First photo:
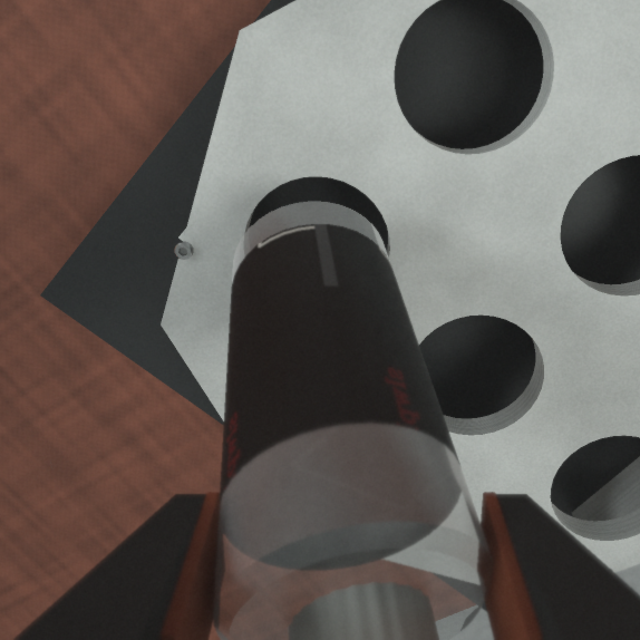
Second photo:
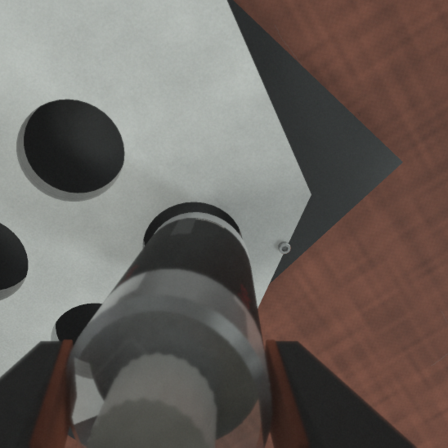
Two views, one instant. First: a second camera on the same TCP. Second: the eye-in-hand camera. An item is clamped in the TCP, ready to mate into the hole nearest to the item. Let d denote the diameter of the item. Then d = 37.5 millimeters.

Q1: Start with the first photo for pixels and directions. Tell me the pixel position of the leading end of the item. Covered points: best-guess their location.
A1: [310, 262]
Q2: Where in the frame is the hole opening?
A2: [316, 248]
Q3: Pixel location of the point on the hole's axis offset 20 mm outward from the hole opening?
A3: [311, 277]
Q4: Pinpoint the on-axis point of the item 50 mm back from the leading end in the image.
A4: [334, 434]
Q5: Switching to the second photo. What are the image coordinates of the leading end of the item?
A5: [197, 262]
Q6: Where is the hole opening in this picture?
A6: [192, 247]
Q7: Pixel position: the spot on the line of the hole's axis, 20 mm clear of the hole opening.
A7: [196, 279]
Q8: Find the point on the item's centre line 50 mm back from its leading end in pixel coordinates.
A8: [181, 328]
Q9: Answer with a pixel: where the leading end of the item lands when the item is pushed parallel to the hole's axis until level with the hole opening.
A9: [195, 247]
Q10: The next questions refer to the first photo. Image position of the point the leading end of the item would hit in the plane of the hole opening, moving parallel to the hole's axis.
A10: [312, 248]
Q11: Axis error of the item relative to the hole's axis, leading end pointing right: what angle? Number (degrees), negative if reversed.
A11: -11
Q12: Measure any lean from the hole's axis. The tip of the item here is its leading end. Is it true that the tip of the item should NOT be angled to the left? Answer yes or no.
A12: yes
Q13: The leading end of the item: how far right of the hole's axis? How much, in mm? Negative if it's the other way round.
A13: -1.0
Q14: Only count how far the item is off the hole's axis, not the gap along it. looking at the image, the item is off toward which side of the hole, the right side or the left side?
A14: the left side
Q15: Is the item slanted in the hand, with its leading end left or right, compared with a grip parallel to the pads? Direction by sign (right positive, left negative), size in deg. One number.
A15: -8
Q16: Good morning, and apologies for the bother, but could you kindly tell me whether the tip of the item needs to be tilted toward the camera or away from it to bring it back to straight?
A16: Away
